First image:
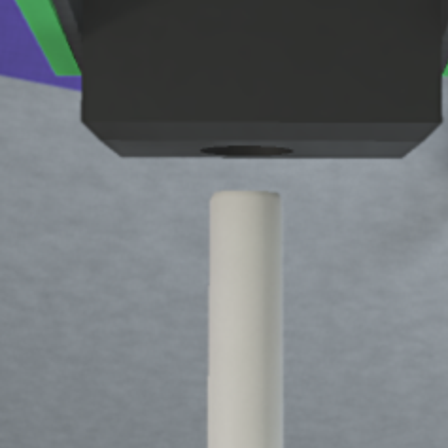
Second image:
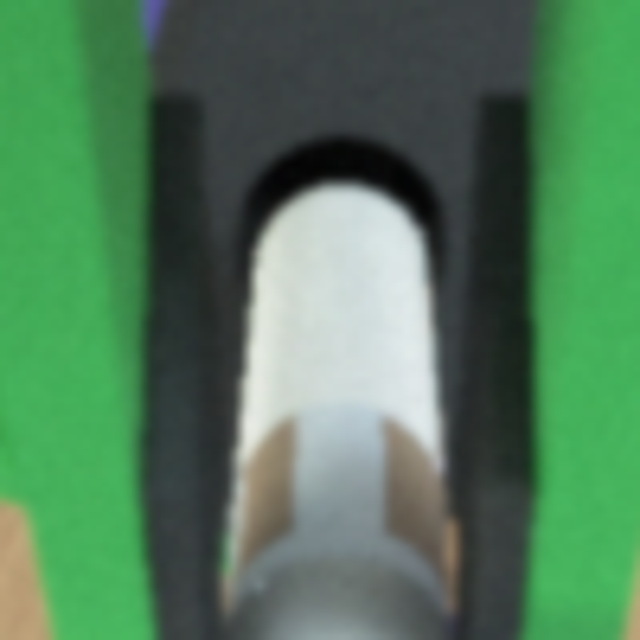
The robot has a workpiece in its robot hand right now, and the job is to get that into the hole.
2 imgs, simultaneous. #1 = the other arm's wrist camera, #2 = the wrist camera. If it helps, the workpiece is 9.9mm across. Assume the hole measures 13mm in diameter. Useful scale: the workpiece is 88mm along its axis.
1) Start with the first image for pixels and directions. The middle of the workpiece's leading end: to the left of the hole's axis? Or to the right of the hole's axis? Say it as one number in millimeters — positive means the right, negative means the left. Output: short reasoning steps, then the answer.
Tip at (246, 193), hole at (246, 151)
Gap along the axis ≈ 5.8 mm
Pushed straight in, it lands at (246, 151)
Its miss has a component of 0.0 px to the left
Scale that way ≈ 7.26 px/mm
Offset = 0.0 / 7.26 = 0.0 mm
Answer: 0.0
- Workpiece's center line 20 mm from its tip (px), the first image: (245, 341)
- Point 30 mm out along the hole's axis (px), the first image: (245, 374)
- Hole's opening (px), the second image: (342, 241)
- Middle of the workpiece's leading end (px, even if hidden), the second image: (341, 266)
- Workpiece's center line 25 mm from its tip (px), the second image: (341, 387)
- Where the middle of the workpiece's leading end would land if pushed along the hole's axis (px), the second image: (342, 241)
